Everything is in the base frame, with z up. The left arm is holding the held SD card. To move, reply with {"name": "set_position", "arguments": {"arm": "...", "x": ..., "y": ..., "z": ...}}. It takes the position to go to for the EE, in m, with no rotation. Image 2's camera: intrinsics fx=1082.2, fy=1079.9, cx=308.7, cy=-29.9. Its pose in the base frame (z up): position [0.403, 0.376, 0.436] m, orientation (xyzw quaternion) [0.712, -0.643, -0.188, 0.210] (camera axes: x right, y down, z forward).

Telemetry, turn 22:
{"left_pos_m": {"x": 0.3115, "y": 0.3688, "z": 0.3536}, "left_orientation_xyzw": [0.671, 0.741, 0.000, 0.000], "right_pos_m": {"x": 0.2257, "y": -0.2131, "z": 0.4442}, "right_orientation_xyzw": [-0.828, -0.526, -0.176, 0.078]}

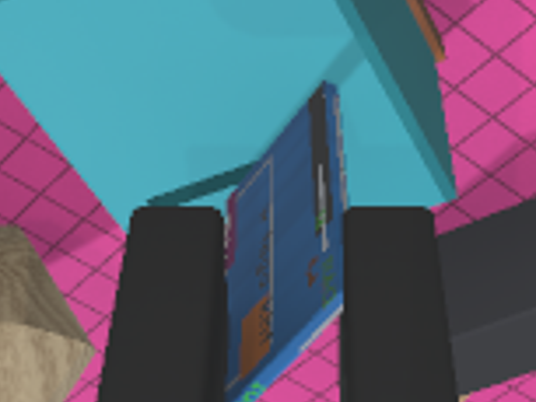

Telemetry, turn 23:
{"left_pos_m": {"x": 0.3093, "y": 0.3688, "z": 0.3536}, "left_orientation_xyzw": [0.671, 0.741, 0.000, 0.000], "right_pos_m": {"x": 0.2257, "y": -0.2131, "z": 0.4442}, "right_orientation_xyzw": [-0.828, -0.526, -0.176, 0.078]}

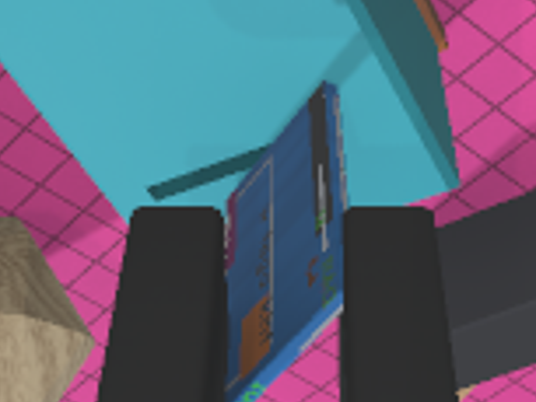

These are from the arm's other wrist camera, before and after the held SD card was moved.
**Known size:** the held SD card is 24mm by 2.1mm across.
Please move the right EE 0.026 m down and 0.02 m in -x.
{"name": "set_position", "arguments": {"arm": "right", "x": 0.2057, "y": -0.2131, "z": 0.4182}}
